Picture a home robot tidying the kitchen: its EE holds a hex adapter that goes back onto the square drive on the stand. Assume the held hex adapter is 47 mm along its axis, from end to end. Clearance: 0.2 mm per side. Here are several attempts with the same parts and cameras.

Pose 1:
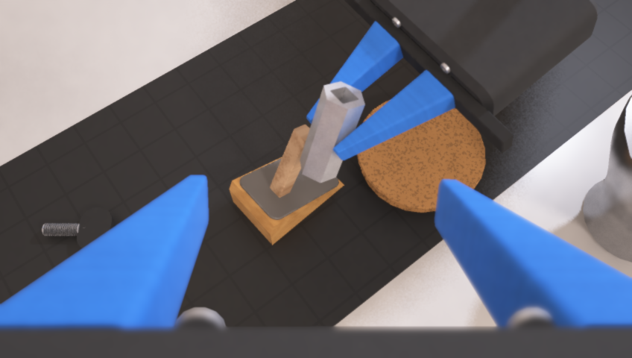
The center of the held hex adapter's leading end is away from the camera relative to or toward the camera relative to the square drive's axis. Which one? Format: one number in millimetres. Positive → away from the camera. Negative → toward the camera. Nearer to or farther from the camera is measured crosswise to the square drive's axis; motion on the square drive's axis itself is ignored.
-23
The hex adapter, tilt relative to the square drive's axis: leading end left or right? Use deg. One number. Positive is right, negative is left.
5.0
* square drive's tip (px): (305, 132)
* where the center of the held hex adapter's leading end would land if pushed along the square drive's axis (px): (317, 170)

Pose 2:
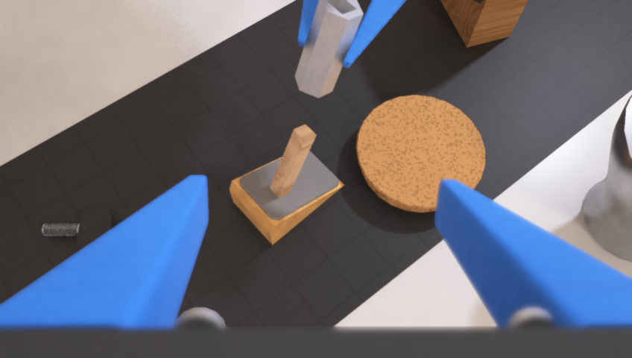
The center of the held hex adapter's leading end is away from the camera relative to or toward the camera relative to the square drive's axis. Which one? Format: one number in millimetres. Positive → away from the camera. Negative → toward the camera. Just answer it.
4
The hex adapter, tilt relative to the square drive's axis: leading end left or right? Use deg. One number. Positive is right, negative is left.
2.2
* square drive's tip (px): (305, 132)
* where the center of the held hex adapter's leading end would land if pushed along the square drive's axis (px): (296, 124)
